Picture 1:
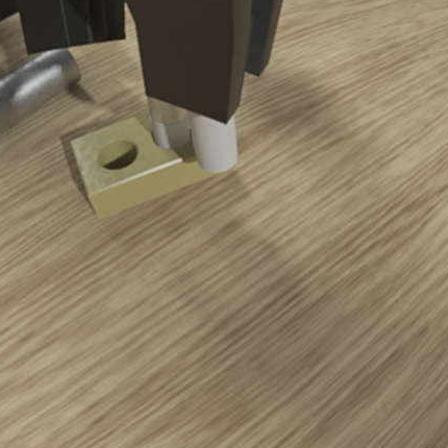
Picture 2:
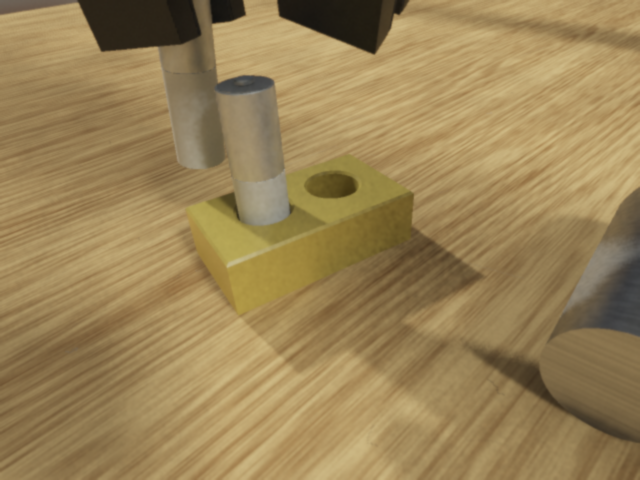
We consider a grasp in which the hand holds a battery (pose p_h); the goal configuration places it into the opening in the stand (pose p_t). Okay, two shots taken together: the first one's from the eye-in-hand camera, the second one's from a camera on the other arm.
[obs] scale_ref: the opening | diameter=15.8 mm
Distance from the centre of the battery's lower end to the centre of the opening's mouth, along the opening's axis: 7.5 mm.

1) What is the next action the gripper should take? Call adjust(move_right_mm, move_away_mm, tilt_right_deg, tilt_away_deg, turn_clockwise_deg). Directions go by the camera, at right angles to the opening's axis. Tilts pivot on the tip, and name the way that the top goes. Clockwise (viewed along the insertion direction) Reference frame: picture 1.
adjust(-35.9, 17.5, 5, -3, 0)
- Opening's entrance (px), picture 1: (117, 153)
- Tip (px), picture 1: (217, 158)
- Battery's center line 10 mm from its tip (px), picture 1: (214, 137)
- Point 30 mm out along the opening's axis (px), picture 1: (99, 95)
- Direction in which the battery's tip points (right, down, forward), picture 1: [0.16, 0.45, 0.88]
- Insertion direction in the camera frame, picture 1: [0.07, 0.42, 0.91]
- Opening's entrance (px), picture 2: (332, 183)
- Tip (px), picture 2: (201, 158)
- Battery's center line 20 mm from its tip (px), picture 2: (192, 93)
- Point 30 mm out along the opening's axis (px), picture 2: (328, 82)
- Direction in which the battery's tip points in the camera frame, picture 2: [-0.03, 0.78, 0.62]
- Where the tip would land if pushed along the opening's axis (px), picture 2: (207, 180)
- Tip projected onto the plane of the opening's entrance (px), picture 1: (217, 171)
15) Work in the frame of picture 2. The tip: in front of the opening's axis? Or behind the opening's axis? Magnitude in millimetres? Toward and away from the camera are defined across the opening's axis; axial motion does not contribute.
12.4 mm behind
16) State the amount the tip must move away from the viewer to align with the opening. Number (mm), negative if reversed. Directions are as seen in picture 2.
-12.4
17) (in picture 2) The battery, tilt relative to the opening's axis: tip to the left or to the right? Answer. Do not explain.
Left
